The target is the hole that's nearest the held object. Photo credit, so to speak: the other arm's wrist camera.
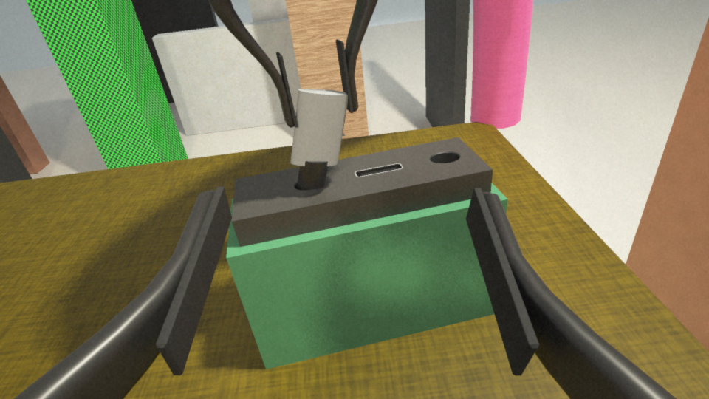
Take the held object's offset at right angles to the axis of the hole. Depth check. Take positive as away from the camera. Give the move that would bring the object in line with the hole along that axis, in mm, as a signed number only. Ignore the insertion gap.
+10

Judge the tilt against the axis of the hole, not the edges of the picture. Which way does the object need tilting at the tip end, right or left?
Right

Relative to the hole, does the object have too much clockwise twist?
No.

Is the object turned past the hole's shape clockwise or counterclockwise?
counterclockwise

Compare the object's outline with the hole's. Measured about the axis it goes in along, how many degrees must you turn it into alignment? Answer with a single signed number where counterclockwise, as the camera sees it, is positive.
-7.4 degrees
